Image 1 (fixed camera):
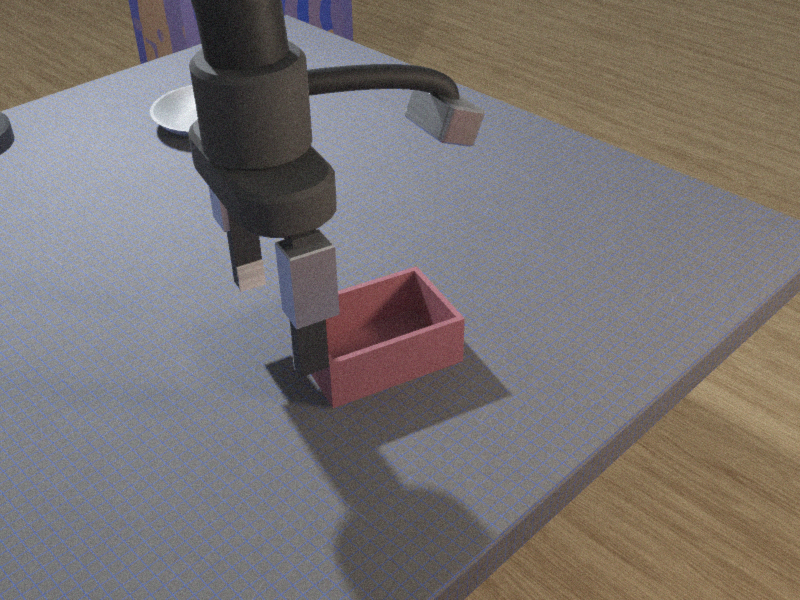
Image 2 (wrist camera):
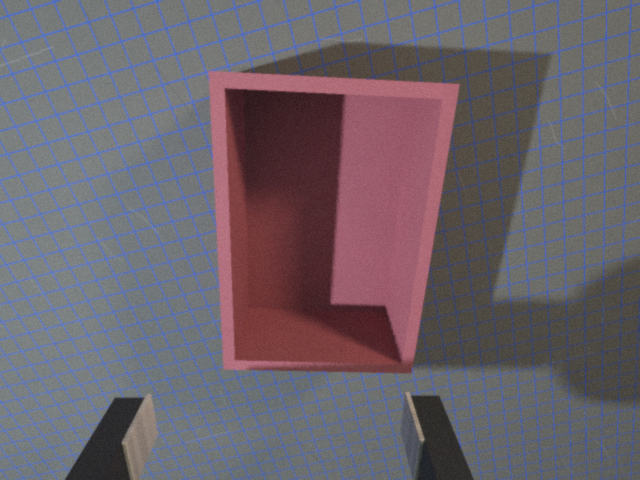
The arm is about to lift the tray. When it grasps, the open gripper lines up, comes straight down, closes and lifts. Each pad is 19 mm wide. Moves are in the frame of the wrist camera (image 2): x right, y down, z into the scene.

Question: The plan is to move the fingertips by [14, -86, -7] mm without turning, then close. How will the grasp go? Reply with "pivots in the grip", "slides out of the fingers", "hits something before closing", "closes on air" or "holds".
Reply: holds

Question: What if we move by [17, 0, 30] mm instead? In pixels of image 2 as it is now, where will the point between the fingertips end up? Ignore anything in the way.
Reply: [325, 382]

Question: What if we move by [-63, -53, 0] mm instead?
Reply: [103, 263]
